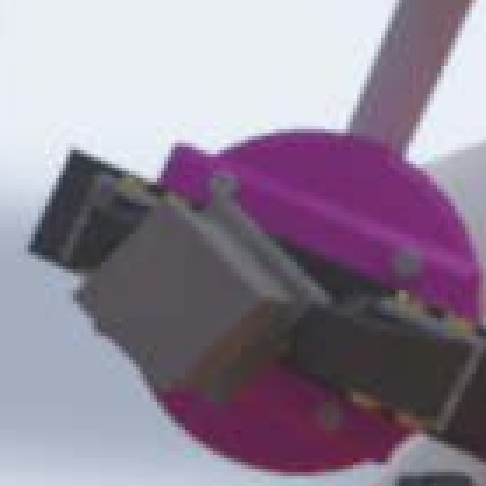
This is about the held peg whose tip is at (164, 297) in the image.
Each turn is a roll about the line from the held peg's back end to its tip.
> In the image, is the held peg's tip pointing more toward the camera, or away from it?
toward
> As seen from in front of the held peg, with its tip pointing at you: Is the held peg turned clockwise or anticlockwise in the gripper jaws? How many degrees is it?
21 degrees clockwise
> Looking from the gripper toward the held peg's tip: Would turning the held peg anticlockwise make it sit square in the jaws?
no
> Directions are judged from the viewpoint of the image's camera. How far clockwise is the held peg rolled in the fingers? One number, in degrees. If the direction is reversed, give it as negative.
+21
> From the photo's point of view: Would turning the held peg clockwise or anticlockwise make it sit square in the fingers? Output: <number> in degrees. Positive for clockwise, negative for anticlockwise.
-21
